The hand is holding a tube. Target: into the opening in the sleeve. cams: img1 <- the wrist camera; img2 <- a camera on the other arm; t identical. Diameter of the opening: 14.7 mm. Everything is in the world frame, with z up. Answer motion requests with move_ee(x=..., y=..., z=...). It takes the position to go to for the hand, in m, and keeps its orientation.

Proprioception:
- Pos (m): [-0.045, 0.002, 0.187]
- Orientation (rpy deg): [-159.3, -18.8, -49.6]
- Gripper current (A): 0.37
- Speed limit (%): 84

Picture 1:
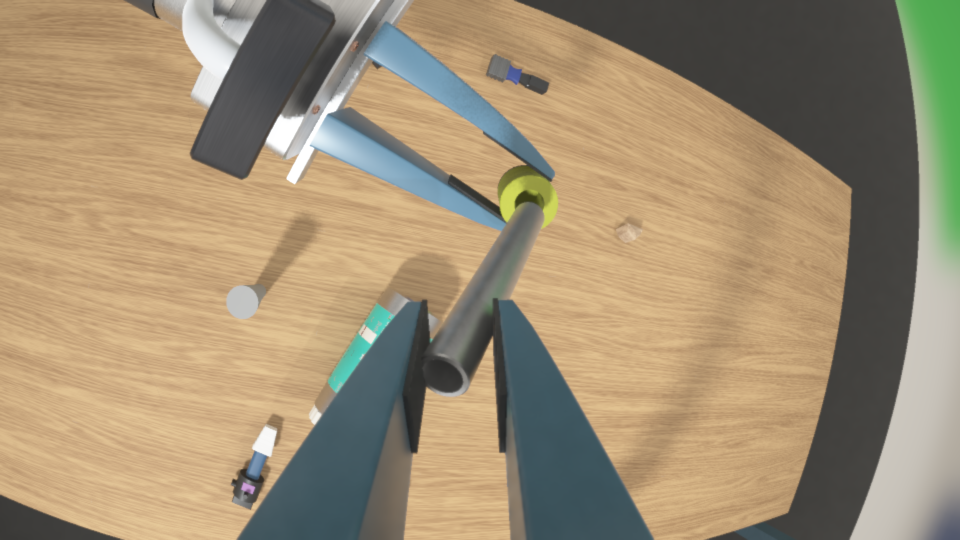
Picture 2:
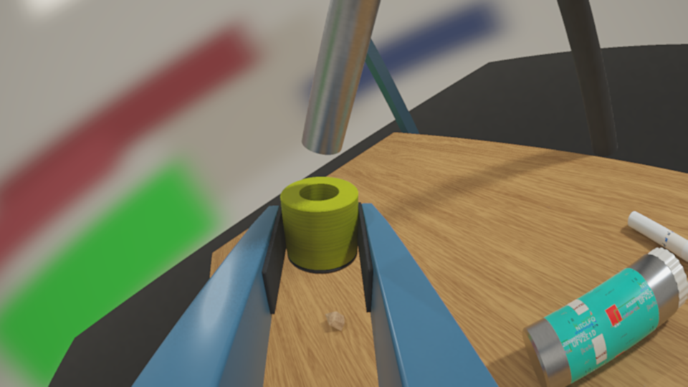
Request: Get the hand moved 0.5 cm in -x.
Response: move_ee(x=-0.050, y=0.002, z=0.187)
